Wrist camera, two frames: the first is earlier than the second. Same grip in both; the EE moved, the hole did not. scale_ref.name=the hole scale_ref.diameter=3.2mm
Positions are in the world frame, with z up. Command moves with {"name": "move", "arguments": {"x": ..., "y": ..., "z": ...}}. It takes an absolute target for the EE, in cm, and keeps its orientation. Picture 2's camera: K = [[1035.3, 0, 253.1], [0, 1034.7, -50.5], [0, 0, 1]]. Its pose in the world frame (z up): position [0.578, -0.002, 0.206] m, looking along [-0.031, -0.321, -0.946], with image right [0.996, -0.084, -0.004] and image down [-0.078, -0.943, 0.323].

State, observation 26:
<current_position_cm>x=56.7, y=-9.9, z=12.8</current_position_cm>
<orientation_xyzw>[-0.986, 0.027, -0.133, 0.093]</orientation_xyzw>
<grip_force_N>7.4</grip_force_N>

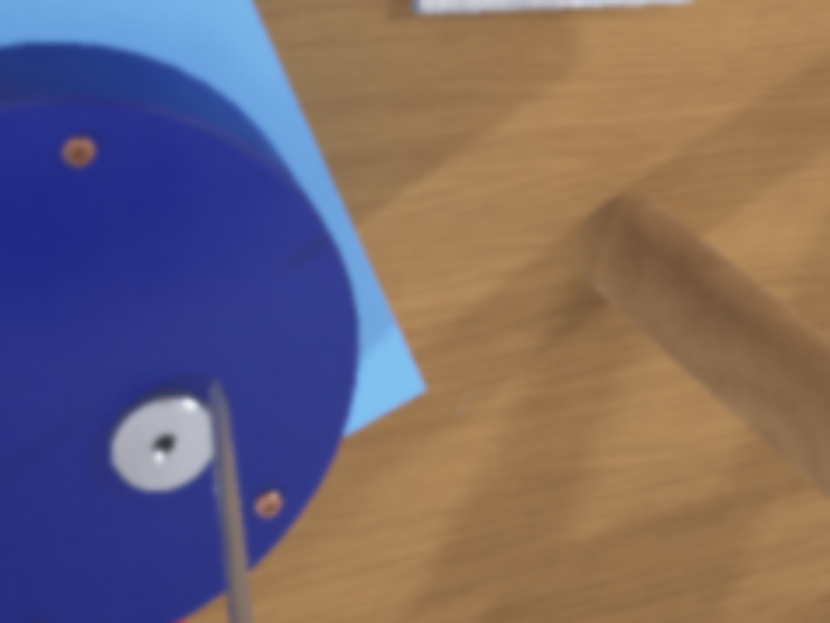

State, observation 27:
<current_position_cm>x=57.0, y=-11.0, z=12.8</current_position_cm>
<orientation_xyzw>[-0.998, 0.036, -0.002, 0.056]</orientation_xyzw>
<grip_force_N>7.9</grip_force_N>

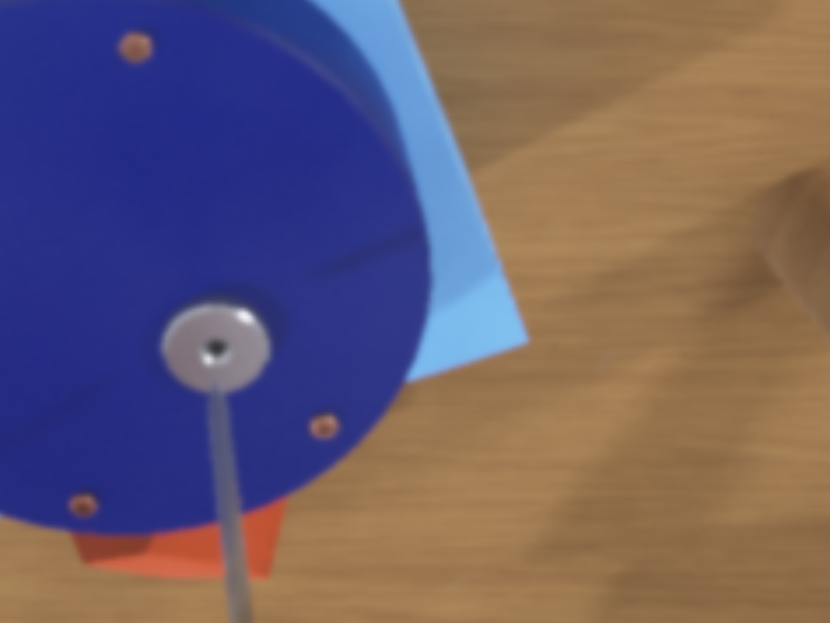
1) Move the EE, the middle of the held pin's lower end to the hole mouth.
{"name": "move", "arguments": {"x": 57.0, "y": -11.2, "z": 12.0}}
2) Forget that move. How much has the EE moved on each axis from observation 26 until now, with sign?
x=0.3, y=-1.1, z=0.0
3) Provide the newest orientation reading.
[-0.998, 0.036, -0.002, 0.056]
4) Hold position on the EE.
{"name": "move", "arguments": {"x": 57.0, "y": -11.0, "z": 12.8}}
